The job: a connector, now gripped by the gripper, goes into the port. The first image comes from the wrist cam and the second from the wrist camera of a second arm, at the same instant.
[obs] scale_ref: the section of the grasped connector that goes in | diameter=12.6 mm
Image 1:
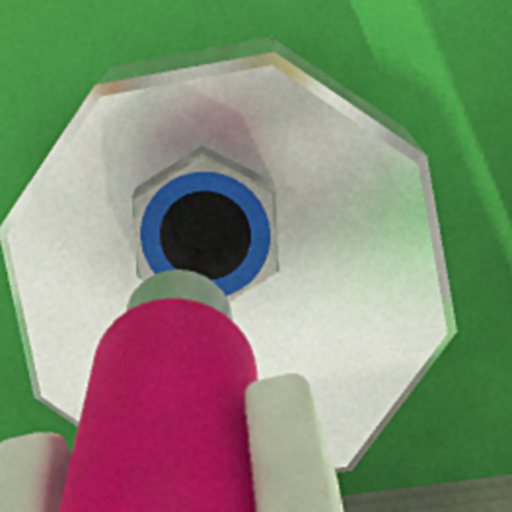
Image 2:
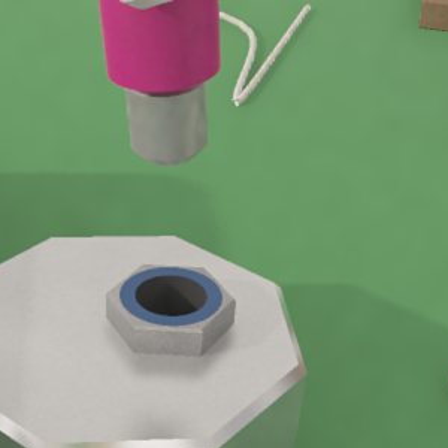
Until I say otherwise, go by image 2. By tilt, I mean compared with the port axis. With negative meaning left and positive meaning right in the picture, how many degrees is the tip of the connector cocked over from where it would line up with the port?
6°
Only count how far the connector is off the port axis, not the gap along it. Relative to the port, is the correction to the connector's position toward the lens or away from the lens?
Toward the lens
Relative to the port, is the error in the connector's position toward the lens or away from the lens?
Away from the lens
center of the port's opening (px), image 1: [205, 235]
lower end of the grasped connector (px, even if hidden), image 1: [179, 312]
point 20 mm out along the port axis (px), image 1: [199, 283]
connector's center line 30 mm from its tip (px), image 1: [167, 467]
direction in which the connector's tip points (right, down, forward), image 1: [0.05, -0.21, 0.98]
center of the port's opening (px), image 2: [171, 295]
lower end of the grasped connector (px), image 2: [170, 152]
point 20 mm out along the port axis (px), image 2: [175, 195]
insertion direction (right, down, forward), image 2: [-0.04, 0.74, 0.67]
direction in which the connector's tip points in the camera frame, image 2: [0.06, 0.73, 0.68]
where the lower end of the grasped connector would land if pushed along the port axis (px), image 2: [165, 288]
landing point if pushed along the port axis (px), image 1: [190, 244]
